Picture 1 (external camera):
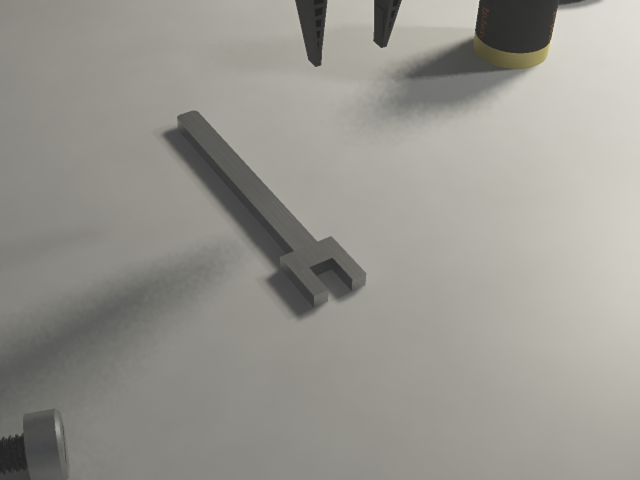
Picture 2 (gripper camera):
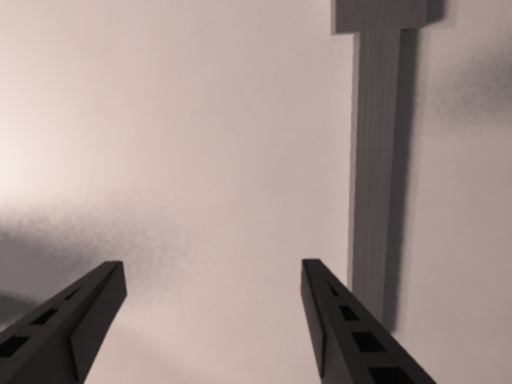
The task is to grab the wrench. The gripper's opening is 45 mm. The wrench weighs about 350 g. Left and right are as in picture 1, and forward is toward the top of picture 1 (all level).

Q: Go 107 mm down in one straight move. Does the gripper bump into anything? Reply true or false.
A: true
